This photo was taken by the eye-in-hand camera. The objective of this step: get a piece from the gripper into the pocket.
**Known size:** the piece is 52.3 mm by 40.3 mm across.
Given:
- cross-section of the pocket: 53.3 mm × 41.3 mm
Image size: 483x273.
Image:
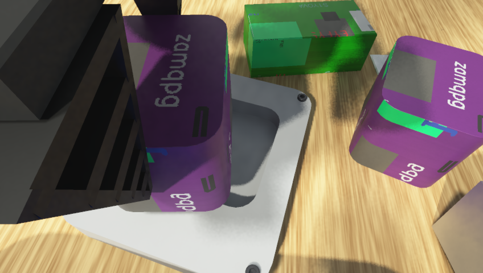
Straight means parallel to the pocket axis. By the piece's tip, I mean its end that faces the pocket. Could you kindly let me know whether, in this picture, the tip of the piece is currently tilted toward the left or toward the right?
The tip is tilted toward the right.
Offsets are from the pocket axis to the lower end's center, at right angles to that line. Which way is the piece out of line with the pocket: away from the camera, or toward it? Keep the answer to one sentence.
It is out of line toward the camera.
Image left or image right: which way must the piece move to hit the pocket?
Image right
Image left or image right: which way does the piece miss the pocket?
Image left
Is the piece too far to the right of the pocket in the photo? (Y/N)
N
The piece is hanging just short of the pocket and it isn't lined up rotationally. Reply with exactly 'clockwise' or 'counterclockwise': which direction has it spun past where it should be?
counterclockwise
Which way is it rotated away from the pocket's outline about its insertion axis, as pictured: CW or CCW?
CCW
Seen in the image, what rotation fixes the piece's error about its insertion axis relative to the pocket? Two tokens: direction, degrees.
clockwise 19
